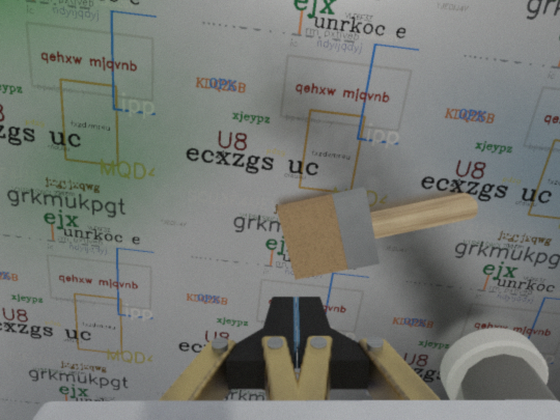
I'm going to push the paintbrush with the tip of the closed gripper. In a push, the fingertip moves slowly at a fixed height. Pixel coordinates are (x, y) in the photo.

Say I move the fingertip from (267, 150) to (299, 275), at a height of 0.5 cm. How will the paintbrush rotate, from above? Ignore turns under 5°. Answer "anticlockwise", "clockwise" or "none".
anticlockwise

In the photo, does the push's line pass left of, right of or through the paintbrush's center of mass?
Left of it

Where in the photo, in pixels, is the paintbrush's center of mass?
(357, 228)

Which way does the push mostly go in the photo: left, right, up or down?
down
